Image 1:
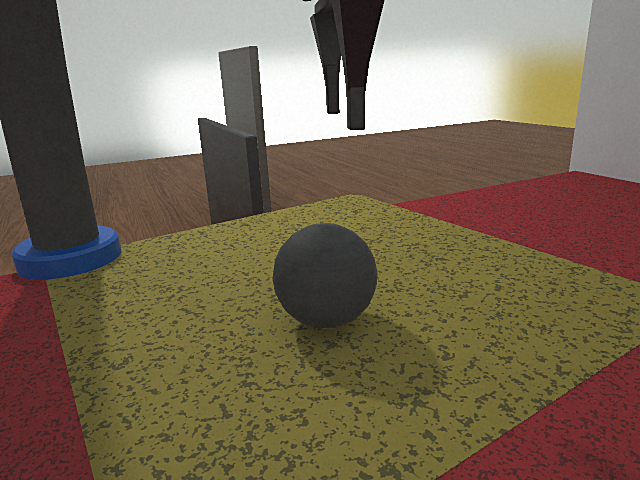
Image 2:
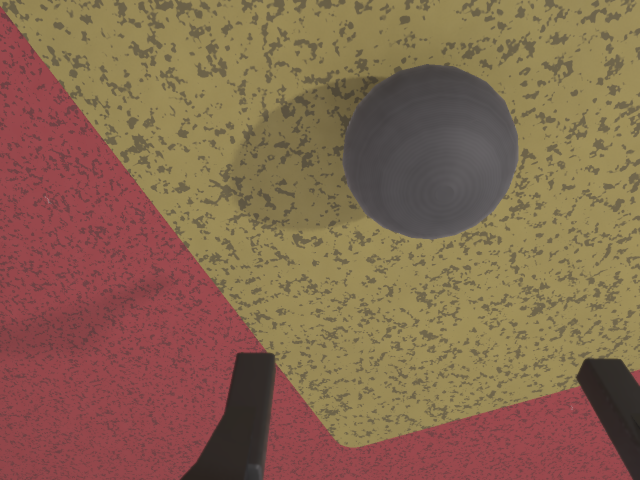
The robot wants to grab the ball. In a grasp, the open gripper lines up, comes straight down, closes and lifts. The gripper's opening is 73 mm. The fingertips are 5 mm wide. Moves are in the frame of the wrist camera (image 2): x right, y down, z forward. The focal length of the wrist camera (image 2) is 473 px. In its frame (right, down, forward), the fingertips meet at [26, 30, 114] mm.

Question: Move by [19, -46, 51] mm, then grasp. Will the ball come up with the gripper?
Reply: No
